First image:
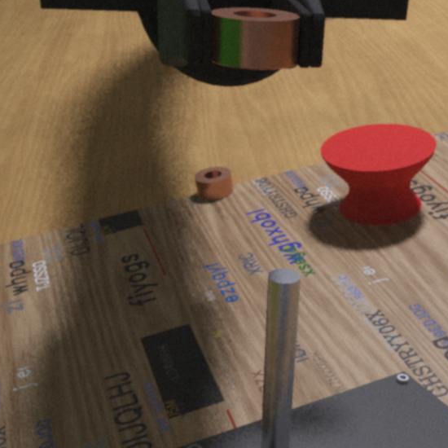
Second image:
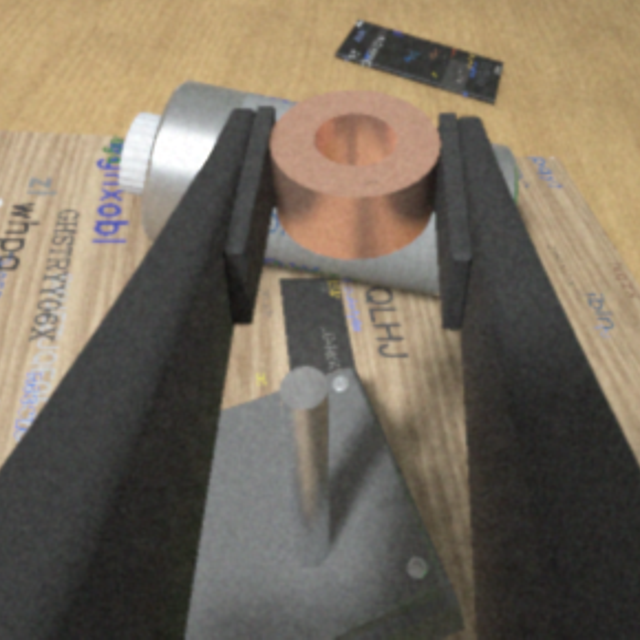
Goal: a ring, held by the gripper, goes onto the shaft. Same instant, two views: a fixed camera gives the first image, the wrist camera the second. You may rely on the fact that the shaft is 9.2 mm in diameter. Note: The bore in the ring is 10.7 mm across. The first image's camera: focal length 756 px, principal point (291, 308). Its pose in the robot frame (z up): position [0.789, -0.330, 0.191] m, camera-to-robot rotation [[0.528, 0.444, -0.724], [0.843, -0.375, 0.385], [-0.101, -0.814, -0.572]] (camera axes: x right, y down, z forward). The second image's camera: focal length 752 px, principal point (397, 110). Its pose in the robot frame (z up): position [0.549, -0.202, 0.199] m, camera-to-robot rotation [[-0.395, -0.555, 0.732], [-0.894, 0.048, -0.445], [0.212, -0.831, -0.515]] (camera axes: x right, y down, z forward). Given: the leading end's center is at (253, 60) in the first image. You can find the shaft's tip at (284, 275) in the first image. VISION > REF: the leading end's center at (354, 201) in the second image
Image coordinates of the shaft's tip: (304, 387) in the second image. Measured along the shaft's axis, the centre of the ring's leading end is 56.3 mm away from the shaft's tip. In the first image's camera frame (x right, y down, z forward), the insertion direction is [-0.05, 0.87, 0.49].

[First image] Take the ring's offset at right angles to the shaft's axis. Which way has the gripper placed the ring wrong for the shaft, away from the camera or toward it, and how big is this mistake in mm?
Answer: Away from the camera, 7 mm.
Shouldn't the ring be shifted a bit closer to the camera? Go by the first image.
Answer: Yes
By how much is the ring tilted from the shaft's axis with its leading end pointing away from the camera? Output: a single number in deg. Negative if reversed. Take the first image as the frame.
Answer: -1
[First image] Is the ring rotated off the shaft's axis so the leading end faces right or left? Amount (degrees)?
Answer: 0°
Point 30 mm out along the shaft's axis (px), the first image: (290, 173)
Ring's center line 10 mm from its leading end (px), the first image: (255, 18)
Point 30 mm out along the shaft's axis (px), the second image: (299, 280)
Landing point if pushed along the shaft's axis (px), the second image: (350, 430)
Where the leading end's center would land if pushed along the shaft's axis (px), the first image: (248, 263)
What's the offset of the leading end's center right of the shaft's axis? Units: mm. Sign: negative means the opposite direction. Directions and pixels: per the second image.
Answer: 9
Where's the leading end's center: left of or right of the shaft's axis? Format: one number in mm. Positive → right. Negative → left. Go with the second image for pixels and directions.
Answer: 9
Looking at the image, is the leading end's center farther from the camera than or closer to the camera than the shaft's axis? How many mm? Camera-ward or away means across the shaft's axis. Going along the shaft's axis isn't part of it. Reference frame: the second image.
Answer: Closer, 9 mm
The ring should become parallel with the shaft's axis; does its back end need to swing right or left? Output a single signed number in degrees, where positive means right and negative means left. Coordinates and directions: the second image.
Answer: 0
